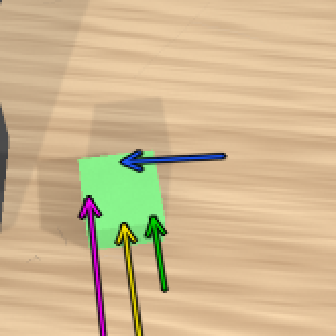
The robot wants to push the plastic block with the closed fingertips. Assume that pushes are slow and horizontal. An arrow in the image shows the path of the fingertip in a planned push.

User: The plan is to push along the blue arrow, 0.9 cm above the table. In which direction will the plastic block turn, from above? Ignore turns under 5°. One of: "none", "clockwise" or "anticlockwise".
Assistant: anticlockwise

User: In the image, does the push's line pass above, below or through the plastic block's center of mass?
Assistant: Above it

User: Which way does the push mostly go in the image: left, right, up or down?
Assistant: left
